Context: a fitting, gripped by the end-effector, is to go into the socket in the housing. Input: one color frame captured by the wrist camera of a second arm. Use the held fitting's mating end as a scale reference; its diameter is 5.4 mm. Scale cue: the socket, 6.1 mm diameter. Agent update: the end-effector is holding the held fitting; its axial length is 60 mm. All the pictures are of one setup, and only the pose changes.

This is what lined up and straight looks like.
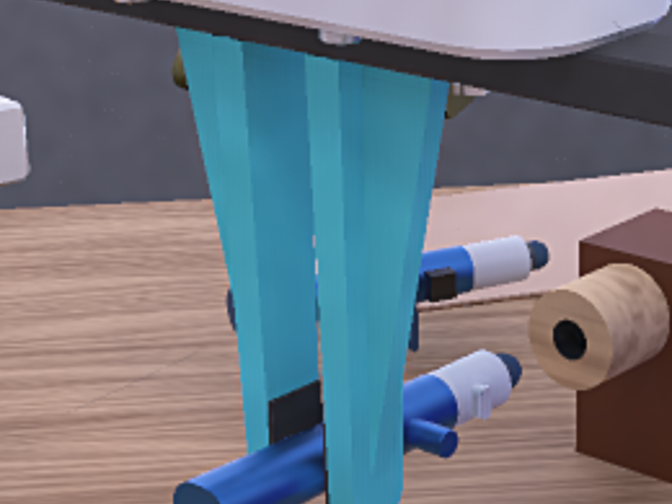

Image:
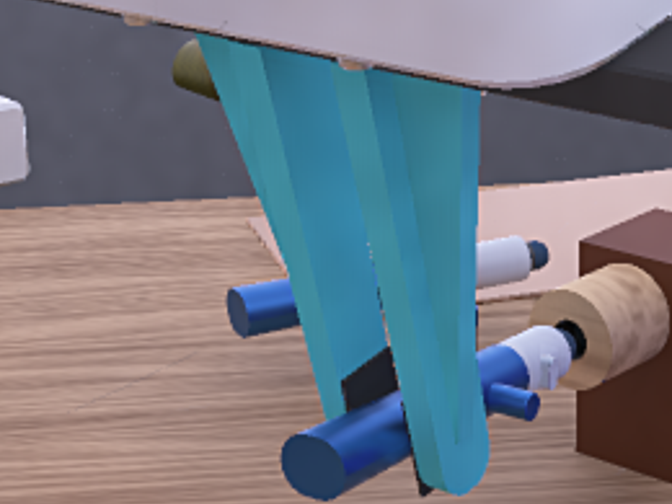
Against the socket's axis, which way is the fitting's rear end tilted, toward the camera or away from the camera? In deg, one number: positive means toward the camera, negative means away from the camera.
8.1
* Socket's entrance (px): (569, 340)
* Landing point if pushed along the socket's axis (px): (577, 338)
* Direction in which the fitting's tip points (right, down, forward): [0.58, -0.30, 0.76]

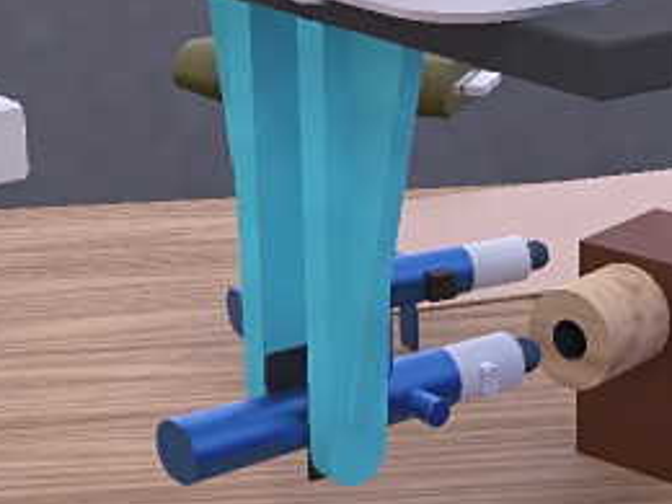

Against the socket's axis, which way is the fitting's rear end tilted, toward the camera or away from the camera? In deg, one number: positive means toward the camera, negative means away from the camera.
-7.7
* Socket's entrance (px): (569, 340)
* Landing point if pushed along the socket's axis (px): (562, 338)
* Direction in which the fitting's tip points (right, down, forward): [0.80, -0.25, 0.55]
